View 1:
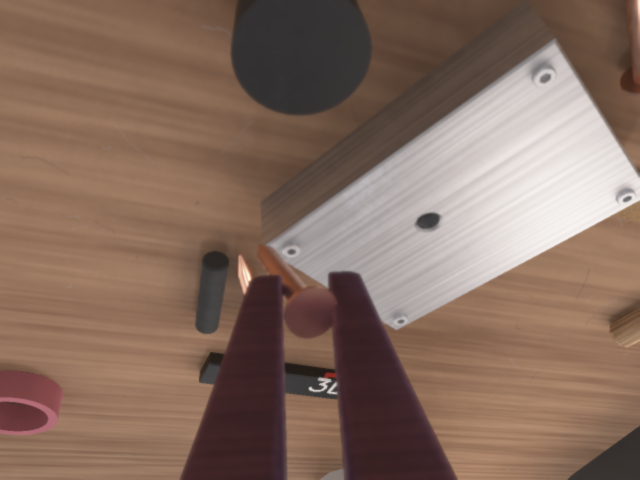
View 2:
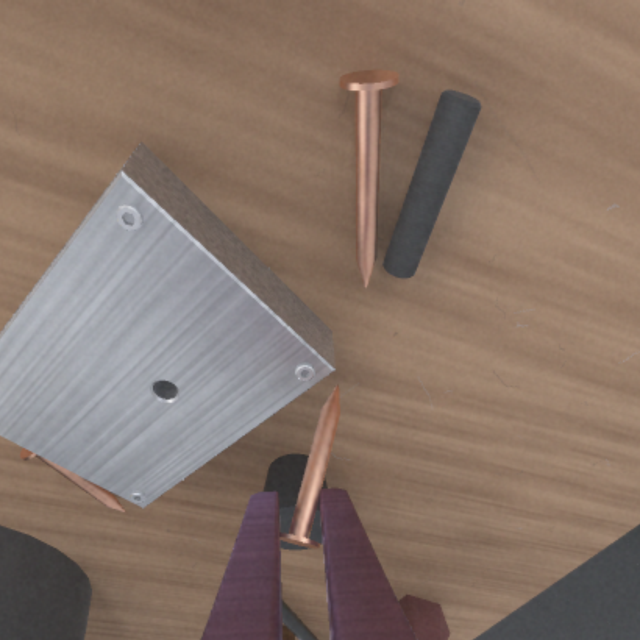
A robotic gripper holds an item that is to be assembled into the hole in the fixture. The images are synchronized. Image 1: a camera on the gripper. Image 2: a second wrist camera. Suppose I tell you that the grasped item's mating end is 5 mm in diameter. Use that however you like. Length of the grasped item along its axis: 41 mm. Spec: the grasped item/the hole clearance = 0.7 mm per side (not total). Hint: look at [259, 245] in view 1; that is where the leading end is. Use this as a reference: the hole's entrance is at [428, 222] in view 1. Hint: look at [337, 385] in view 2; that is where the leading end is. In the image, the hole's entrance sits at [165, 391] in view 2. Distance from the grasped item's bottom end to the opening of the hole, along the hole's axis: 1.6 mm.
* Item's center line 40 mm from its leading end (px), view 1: [310, 310]
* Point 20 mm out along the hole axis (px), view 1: [447, 282]
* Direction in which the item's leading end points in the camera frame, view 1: [-0.35, -0.33, 0.88]
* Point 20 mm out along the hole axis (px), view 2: [150, 446]
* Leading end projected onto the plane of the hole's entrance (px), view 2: [337, 381]
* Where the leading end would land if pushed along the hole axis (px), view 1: [259, 240]
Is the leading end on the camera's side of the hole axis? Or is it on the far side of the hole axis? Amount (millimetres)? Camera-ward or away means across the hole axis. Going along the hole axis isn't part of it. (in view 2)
Camera's side, 9.8 mm
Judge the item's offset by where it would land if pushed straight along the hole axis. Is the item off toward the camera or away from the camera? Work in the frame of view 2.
toward the camera
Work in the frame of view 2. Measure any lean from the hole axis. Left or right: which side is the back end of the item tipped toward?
Left
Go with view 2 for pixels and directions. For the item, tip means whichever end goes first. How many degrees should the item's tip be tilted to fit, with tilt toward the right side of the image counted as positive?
-10.9°
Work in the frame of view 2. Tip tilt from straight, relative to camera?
29.3° toward the camera.
